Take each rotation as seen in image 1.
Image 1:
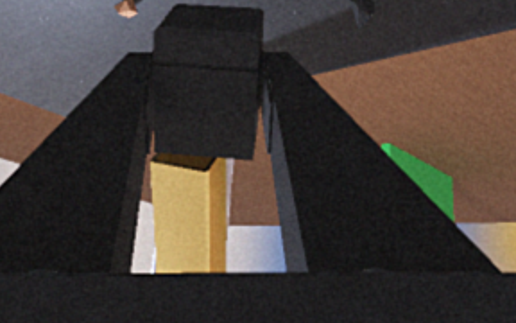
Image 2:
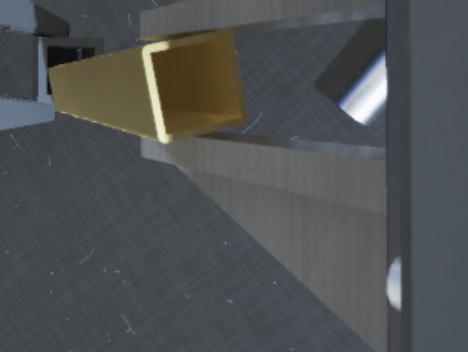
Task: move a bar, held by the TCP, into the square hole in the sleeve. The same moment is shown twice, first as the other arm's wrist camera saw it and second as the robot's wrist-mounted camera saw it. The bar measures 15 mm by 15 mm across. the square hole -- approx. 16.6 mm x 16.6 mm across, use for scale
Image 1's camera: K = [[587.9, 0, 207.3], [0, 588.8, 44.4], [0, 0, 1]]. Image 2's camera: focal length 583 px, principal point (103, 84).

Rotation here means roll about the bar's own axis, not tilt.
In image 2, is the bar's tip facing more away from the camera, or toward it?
away

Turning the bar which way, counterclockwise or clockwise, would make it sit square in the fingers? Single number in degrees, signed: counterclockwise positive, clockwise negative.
11

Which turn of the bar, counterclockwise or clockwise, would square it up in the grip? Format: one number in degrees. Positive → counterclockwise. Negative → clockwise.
11
